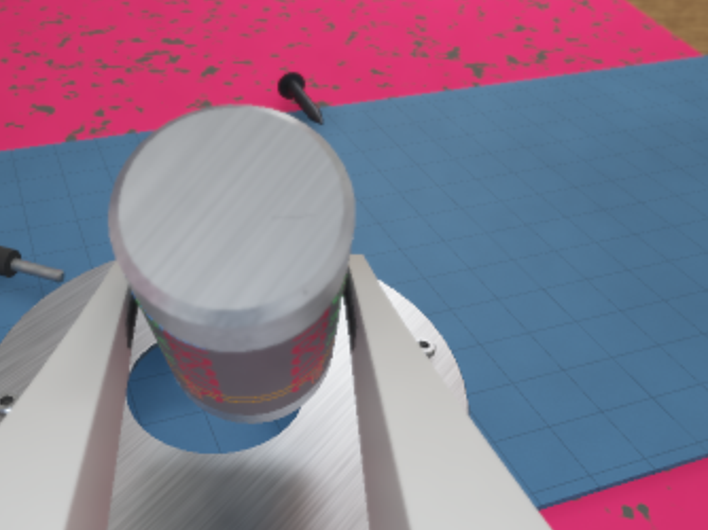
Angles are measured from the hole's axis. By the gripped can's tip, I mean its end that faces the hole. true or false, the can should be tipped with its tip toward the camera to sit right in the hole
true

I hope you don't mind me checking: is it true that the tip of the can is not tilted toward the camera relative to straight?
Yes

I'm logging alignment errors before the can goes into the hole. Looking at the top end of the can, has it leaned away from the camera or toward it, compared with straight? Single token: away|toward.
toward

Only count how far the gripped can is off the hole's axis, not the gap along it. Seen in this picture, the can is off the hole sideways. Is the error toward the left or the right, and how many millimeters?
Toward the right, 8 mm

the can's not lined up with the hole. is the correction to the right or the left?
to the left

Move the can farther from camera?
Yes

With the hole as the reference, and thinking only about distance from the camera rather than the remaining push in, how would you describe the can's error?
Closer to the camera than the target

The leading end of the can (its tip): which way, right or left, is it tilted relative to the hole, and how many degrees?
Right, 4°

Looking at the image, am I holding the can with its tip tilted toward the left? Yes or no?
No

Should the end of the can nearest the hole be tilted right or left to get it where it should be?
left
